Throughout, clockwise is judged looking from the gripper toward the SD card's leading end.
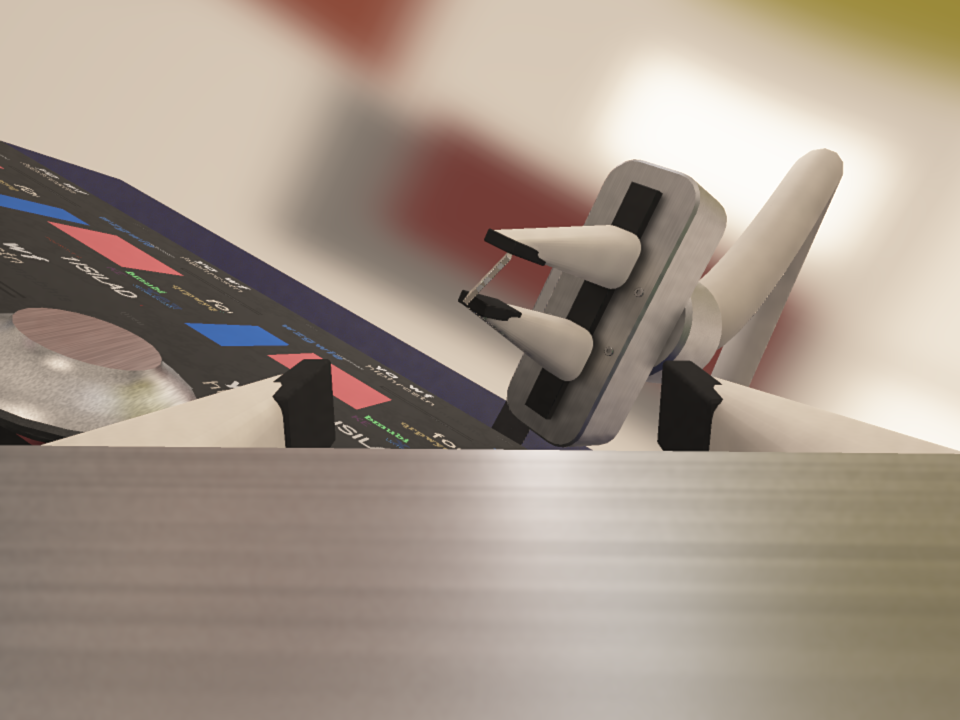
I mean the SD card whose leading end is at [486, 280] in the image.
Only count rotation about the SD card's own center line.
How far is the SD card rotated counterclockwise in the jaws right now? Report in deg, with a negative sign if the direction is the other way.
20
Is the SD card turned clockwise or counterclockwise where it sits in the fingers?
Counterclockwise
